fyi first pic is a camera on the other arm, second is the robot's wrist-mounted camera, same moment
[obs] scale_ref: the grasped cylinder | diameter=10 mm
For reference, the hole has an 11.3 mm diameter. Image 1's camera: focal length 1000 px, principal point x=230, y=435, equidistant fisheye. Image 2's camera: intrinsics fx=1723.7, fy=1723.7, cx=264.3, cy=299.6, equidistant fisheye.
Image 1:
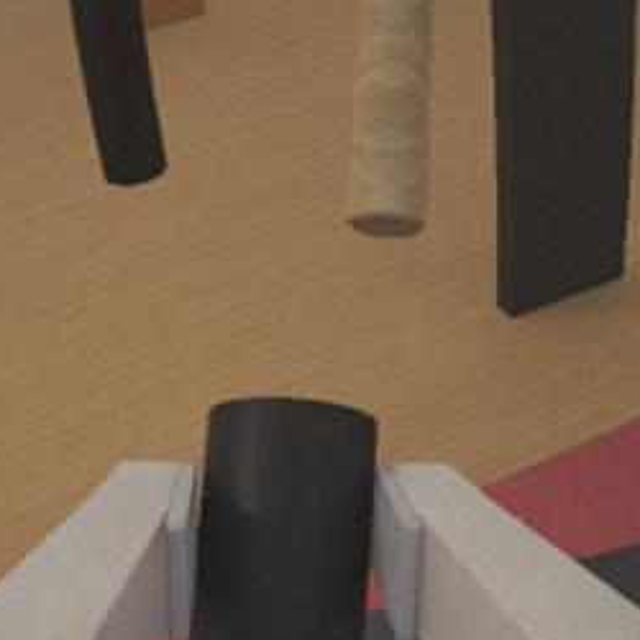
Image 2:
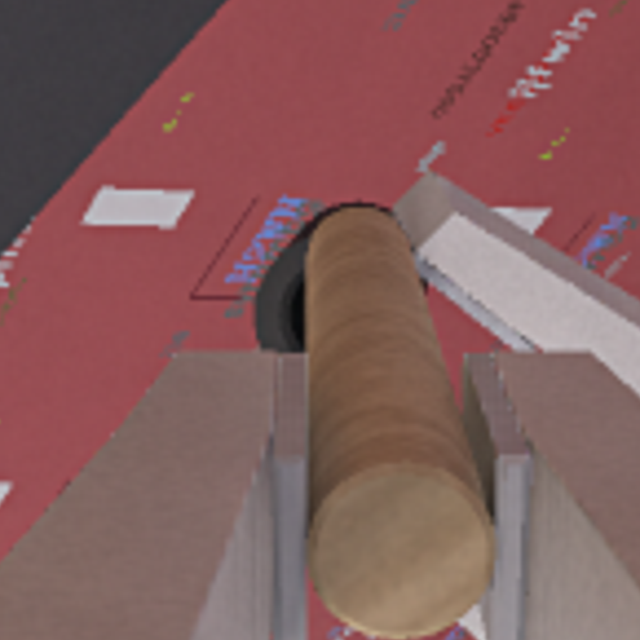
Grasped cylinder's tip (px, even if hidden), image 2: x=359, y=256
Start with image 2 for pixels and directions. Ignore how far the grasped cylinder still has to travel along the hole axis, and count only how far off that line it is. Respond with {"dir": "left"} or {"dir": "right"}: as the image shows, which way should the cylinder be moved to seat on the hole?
{"dir": "left"}
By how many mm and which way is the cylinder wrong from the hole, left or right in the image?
3.9 mm right
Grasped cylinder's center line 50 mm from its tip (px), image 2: x=379, y=397
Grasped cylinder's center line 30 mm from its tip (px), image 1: x=395, y=21
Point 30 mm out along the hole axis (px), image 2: x=315, y=366
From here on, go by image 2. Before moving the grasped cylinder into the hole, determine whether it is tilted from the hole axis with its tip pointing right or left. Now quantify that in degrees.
Left, 5°
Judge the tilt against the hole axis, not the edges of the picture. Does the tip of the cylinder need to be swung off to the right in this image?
Yes.
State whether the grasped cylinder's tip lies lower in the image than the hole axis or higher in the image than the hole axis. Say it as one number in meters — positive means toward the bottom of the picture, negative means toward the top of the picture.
-0.0103
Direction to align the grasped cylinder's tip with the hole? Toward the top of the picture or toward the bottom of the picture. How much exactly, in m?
Down, 0.0103 m
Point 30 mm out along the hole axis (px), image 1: x=309, y=181
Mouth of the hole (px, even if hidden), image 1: x=293, y=419
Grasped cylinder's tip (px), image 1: x=386, y=227
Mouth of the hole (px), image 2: x=337, y=316
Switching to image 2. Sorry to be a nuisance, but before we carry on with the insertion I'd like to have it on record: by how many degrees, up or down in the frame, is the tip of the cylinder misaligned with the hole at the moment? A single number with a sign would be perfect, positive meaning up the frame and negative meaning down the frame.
+4°
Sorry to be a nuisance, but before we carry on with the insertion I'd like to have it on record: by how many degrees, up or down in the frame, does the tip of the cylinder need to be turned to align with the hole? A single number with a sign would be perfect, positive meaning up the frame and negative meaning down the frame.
-4°
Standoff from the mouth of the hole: 0.0267 m
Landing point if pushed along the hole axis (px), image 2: x=373, y=227
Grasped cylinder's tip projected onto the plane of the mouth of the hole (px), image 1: x=377, y=435
